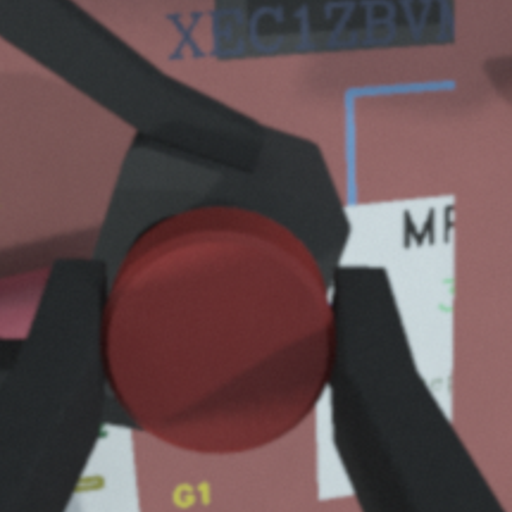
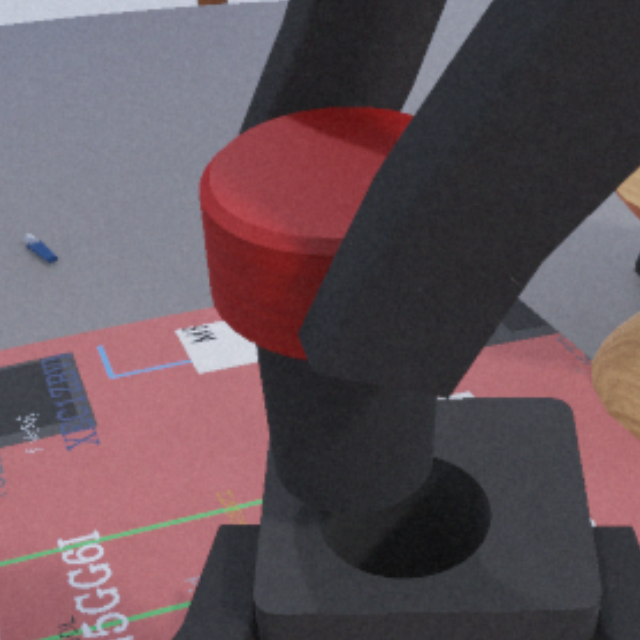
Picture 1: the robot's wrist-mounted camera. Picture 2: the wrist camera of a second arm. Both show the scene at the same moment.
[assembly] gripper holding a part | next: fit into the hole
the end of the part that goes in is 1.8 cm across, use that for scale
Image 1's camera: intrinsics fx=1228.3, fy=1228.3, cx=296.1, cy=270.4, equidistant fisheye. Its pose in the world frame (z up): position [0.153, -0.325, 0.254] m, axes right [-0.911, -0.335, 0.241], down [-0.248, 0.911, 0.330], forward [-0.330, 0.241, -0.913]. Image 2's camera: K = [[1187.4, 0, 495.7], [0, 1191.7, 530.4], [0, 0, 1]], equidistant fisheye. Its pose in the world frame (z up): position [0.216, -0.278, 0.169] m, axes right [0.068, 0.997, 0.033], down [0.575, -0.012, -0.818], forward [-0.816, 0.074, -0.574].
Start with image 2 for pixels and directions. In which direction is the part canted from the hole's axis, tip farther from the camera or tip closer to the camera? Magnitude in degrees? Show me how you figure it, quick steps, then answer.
Tip at (353, 455)
30 mm back along its center line: (343, 211)
If it were straight, that would be at (342, 210)
The difference has a component of 0.7 px closer to the camera
At about 5.78 px/mm, that's 0.7 / 5.78 = 0.1 mm
Its tail end leans asin(0.1 / 30) = 0° that way
Answer: 0°
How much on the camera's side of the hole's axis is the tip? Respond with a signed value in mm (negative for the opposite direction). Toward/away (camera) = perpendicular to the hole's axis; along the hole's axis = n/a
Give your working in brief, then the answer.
Image 2: tip at (353, 455), hole at (404, 513)
Image 1: tip at (221, 261), hole at (189, 279)
Let g be the gap along the axis, d the offset away from image 2's camera, and s the offset to the right in image 2
s ≈ -5.2 mm
In image 2 it looks 6.1 mm out along the axis: 0.7 g + 0.72 d + 0.02 s = 6.1
In image 1 it looks 4.0 mm across the axis (right is positive): 0.98 d - 0.17 s = 4.0
Solving: g = 5.6 mm, d = 3.2 mm
Answer: -3.2
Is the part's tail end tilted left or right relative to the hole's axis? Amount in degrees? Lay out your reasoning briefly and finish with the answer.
Tip at (353, 455)
30 mm back along its center line: (343, 211)
If it were straight, that would be at (342, 210)
The difference has a component of 0.4 px right
At about 11.17 px/mm, that's 0.4 / 11.17 = 0.0 mm
Its tail end leans asin(0.0 / 30) = 0° that way
Answer: 0°
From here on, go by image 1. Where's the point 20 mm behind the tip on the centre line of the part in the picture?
(219, 307)
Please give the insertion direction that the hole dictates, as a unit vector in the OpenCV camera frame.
[-0.05, -0.27, 0.96]
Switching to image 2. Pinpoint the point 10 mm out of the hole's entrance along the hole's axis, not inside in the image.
(403, 444)
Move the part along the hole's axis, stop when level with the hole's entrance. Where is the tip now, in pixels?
(355, 494)
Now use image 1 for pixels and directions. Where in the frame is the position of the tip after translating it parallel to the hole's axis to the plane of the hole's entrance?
(221, 250)
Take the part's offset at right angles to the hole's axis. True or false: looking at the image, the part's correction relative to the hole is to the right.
False
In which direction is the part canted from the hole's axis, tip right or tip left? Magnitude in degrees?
0°
